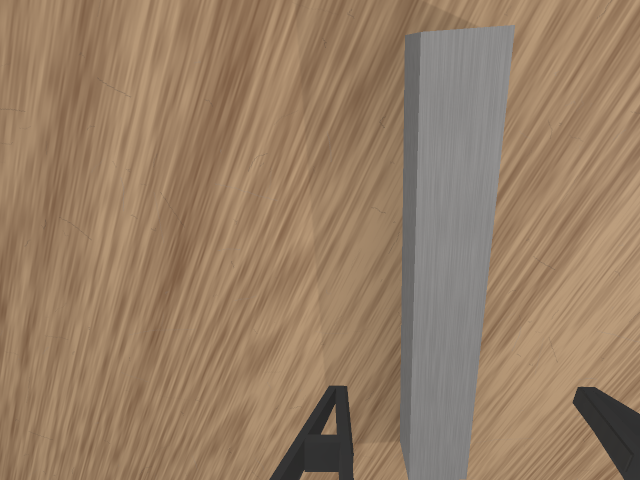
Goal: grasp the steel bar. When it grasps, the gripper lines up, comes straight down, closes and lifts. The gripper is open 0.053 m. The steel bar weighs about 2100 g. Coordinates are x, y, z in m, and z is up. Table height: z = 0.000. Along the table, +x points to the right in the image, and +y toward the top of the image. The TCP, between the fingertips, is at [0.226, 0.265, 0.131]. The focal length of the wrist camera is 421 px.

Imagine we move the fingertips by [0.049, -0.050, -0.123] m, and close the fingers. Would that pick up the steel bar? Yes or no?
No

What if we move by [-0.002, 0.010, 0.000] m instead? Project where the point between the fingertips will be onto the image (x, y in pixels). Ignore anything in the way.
[456, 361]

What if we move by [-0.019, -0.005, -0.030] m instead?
[364, 332]

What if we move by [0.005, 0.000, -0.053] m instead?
[426, 280]

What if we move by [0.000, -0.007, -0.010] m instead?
[445, 386]
